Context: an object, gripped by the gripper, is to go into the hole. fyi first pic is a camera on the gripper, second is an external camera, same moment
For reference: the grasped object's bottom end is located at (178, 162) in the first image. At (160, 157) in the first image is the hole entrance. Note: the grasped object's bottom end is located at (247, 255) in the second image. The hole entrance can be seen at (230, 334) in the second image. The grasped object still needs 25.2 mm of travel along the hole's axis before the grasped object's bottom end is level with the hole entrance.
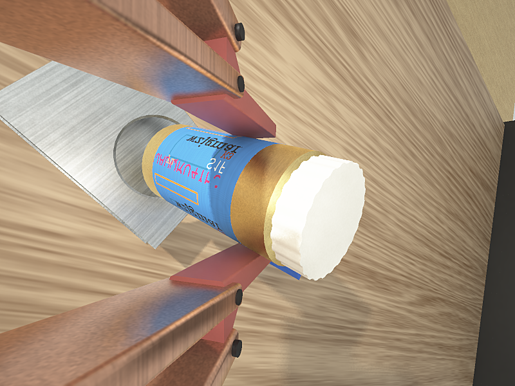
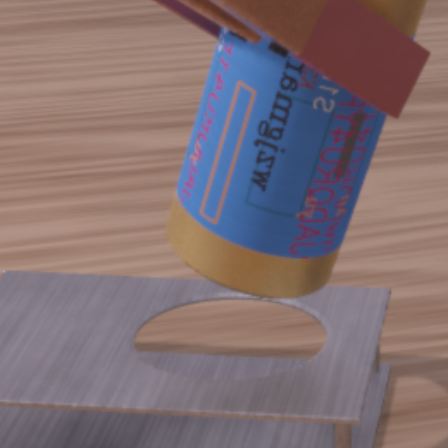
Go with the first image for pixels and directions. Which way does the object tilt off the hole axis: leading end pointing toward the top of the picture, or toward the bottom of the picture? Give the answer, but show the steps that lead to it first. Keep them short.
Leading end at (178, 162)
50 mm back along its center line: (231, 182)
If it were straight, that would be at (217, 154)
The difference has a component of 31.4 px toward the bottom of the picture
At about 2.07 px/mm, that's 31.4 / 2.07 = 15.2 mm
Its tail end leans asin(15.2 / 50) = 18° that way, so its leading end points toward the top of the picture
So: Up
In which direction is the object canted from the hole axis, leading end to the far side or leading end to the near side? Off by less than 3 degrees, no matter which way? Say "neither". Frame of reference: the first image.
Near side
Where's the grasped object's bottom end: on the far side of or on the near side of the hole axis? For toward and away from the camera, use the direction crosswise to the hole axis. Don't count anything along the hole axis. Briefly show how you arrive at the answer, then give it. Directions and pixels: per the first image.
The first image: leading end at (178, 162), hole at (160, 157)
The second image: leading end at (247, 255), hole at (230, 334)
Let g be the gap along the axis, d the offset away from the first image's camera, and s the offset downward in the first image
s ≈ 6.2 mm
In the first image it looks 8.8 mm out along the axis: 0.31 g + 0.95 d - 0.05 s = 8.8
In the second image it looks 21.6 mm out along the axis: 0.9 g + 0.34 d - 0.27 s = 21.6
Solving: g = 25.4 mm, d = 1.3 mm
So: Far side
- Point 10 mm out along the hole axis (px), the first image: (165, 156)
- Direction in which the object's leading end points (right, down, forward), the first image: [-0.71, -0.27, 0.65]
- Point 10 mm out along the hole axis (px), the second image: (228, 302)
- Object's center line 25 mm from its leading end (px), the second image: (272, 177)
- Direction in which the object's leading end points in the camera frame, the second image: [-0.33, 0.77, 0.54]
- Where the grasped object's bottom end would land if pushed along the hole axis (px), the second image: (251, 337)
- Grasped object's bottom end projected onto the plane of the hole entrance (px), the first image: (165, 165)
